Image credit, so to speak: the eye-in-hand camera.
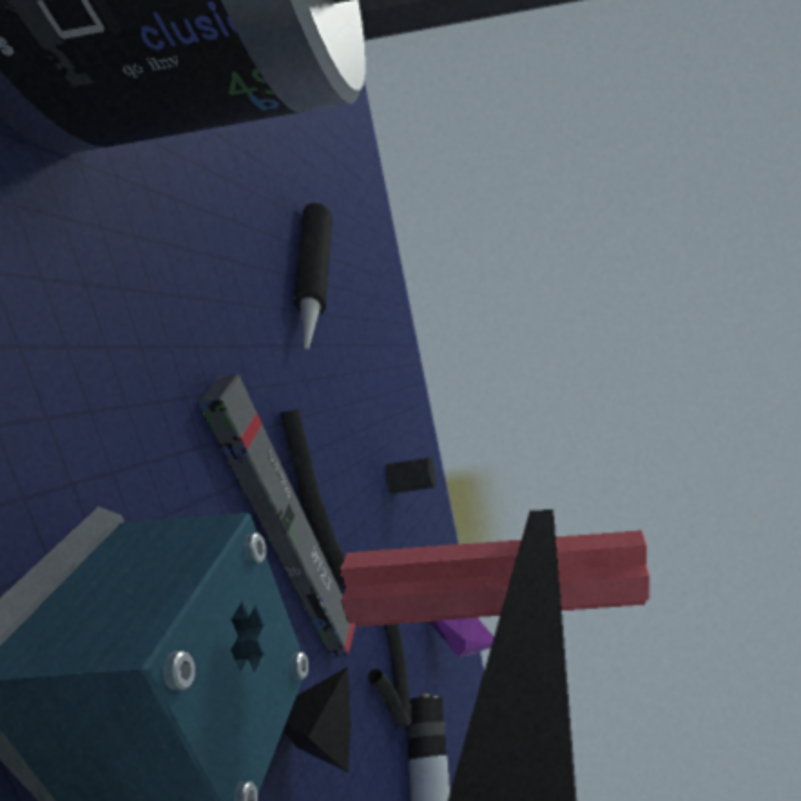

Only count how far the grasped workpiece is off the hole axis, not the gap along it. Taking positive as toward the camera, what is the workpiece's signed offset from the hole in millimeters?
+4.8 mm
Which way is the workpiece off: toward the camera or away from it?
Toward the camera, 4.8 mm.
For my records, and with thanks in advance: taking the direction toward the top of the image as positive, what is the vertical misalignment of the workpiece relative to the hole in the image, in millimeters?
+7.9 mm
